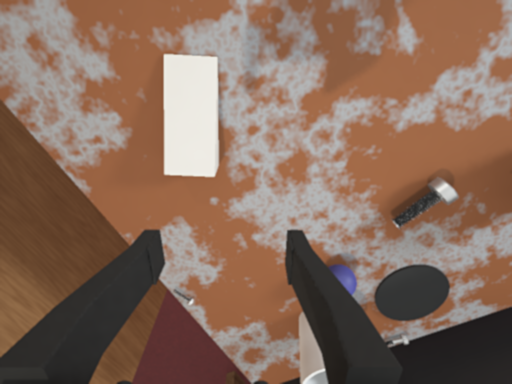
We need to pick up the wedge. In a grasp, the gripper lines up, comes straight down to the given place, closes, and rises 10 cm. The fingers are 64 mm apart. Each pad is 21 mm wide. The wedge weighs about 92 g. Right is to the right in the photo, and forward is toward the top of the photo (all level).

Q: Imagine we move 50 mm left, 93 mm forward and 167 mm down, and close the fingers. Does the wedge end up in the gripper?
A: No

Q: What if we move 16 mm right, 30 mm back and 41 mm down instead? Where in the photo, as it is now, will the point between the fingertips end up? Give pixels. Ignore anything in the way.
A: (254, 246)

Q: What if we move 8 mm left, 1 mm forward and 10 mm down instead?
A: (210, 234)

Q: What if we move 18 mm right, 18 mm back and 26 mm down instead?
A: (258, 245)

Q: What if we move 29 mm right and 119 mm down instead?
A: (269, 168)

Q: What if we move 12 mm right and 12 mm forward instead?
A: (246, 227)

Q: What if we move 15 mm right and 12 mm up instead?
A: (253, 261)
